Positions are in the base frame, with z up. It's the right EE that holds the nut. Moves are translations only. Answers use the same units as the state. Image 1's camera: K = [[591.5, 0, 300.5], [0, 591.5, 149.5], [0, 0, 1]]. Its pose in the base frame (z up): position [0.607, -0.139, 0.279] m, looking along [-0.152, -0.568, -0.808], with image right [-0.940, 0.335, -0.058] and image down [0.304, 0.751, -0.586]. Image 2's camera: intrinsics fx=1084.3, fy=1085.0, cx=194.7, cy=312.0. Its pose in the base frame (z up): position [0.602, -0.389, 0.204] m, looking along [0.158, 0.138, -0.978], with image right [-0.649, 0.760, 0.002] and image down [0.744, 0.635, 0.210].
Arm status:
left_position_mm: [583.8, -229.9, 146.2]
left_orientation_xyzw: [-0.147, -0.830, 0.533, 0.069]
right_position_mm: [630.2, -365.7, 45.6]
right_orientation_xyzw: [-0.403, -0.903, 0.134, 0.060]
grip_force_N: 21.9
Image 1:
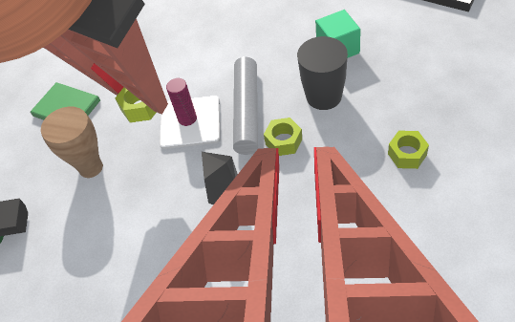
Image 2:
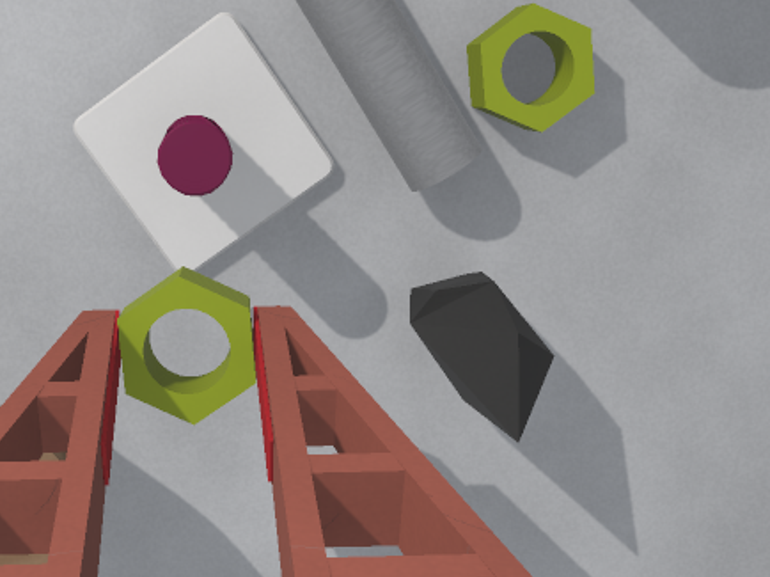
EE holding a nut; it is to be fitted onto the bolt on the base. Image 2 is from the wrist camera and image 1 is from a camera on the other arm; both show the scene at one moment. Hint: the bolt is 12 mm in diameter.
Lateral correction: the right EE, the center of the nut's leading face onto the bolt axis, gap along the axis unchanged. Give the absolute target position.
[609.4, -382.5, 45.6]
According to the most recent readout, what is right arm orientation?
[-0.403, -0.903, 0.134, 0.060]
